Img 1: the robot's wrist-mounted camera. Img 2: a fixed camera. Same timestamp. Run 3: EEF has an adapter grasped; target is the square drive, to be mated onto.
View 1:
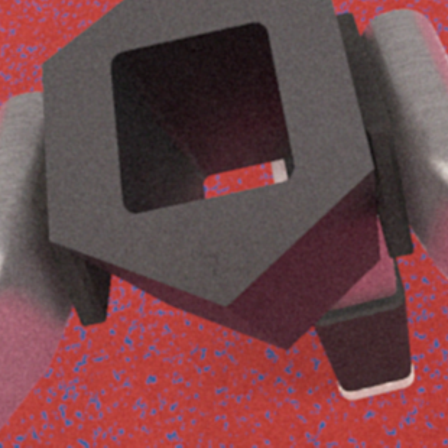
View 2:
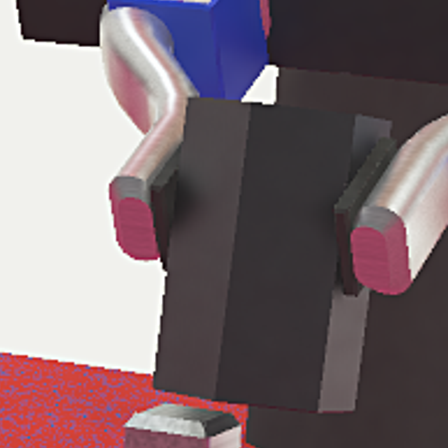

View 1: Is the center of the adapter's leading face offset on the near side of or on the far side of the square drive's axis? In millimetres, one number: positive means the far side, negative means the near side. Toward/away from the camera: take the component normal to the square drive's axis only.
-3.7

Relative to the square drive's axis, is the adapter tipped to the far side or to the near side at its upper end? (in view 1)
Near side

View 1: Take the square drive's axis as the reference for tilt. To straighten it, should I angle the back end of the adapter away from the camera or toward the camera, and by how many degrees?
Away from the camera, 8 degrees

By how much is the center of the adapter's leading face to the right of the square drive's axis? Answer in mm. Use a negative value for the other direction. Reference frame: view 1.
-8.6

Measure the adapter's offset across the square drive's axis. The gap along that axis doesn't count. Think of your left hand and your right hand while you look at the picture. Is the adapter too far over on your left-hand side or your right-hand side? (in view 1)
It's too far over on the left-hand side.

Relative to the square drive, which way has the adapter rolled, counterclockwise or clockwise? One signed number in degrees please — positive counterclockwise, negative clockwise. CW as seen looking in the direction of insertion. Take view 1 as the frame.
-1

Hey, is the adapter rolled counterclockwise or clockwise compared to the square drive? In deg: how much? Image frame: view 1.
1° clockwise
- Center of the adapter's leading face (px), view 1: x=264, y=220
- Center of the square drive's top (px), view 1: x=324, y=173
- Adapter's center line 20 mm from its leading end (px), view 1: x=238, y=177
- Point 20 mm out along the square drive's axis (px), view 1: x=305, y=99
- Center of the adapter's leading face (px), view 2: x=253, y=401
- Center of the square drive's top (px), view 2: x=184, y=412
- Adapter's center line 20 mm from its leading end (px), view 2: x=271, y=255
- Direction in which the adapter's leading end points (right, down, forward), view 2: [-0.12, 0.99, 0.10]
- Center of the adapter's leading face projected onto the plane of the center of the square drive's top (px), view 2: x=252, y=415
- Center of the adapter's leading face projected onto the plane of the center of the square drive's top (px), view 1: x=267, y=226
